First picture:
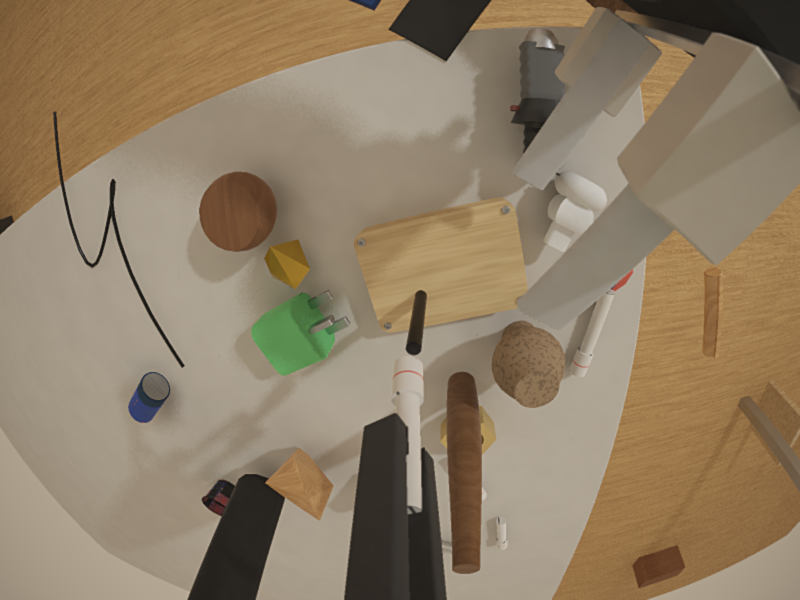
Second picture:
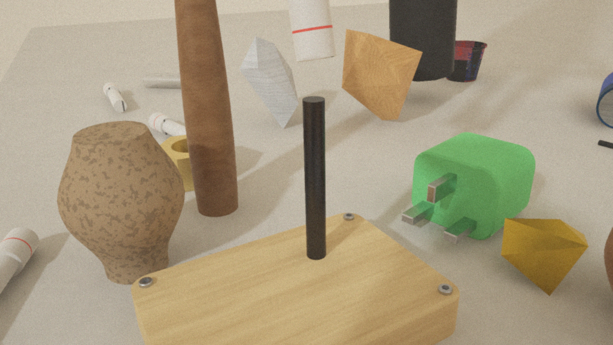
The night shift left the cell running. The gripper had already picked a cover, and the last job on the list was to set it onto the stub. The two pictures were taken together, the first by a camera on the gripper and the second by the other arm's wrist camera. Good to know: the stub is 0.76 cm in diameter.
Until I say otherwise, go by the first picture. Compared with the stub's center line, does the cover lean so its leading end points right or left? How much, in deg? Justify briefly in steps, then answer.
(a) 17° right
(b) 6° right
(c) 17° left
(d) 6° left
Leading end at [408, 365]
30 mm back along its center line: [407, 421]
If it were straight, that would be at [400, 411]
The difference has a component of 8.1 px right
At about 2.65 px/mm, that's 8.1 / 2.65 = 3.1 mm
Its back end leans asin(3.1 / 30) = 6° that way, so its leading end points left
Final answer: d

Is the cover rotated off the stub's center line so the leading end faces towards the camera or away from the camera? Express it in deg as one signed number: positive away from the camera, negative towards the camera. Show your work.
If it were straight, the cover would be seen about 35° from end-on
It's seen about 46° from end-on
Its back end leans 46 - 35 = 11° away from the camera, so its leading end points towards the camera
Final answer: -11

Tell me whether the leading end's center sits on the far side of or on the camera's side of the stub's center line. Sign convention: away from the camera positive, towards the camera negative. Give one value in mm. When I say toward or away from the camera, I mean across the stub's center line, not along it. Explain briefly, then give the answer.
The first picture: leading end at [408, 365], stub at [413, 348]
The second picture: leading end at [316, 59], stub at [313, 99]
Let g be the gap along the axis, d the offset away from the first picture's camera, and s the offset to the right in the first picture
s ≈ -1.3 mm
In the first picture it looks 7.8 mm out along the axis: 0.54 g + 0.84 d + 0.01 s = 7.8
In the second picture it looks 12.7 mm out along the axis: 0.96 g + 0.27 d - 0.04 s = 12.7
Solving: g = 12.9 mm, d = 1.0 mm
Final answer: 1.0

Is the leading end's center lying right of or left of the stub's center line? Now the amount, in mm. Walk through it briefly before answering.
Leading end at [408, 365], stub at [413, 348]
Gap along the axis ≈ 12.9 mm
Pushed straight on, it lands at [410, 350]
Its miss has a component of 2.9 px left
Scale that way ≈ 2.13 px/mm
Offset = 2.9 / 2.13 = 1.4 mm
Final answer: 1.4 mm left
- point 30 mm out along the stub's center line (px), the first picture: [407, 388]
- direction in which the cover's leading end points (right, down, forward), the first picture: [0.03, -0.59, 0.81]
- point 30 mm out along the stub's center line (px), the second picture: [311, 4]
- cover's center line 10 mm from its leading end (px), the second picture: [312, 27]
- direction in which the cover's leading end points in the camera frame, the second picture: [0.15, 0.96, 0.24]
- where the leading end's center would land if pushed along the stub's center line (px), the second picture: [317, 98]

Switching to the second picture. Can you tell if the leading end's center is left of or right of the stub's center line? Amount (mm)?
1.2 mm right

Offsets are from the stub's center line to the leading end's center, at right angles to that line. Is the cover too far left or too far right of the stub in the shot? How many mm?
Right, 1.2 mm
